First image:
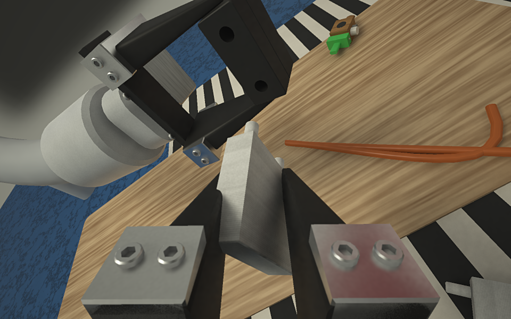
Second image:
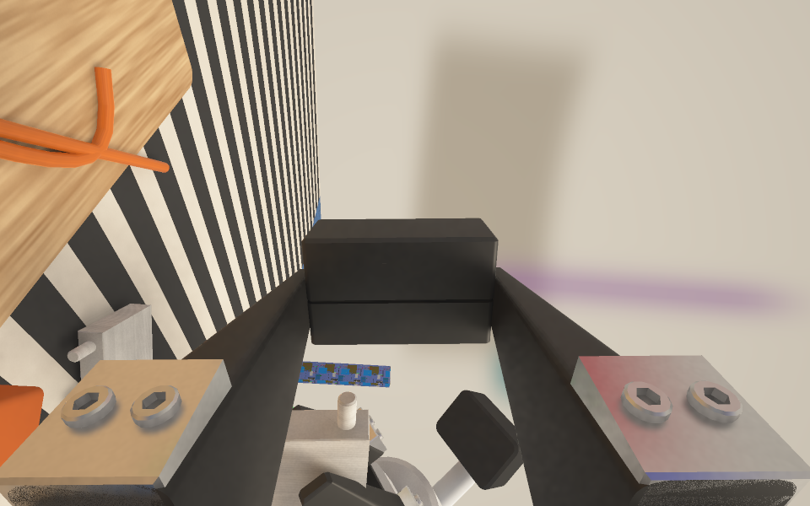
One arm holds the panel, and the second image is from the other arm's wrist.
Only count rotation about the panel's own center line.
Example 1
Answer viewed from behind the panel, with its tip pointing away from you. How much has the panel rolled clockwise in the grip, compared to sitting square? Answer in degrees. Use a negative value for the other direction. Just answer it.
-28

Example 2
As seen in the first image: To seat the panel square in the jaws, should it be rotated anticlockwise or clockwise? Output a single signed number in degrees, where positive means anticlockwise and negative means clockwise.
-28
